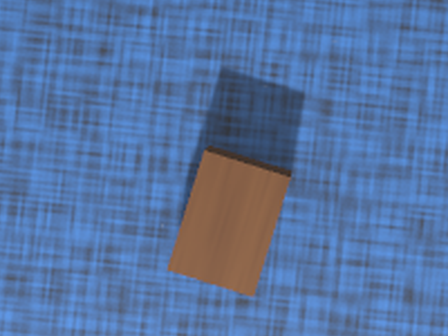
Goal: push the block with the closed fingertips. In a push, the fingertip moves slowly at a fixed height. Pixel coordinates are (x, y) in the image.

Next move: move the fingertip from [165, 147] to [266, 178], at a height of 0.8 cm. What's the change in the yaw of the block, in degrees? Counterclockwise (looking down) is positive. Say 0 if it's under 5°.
-49
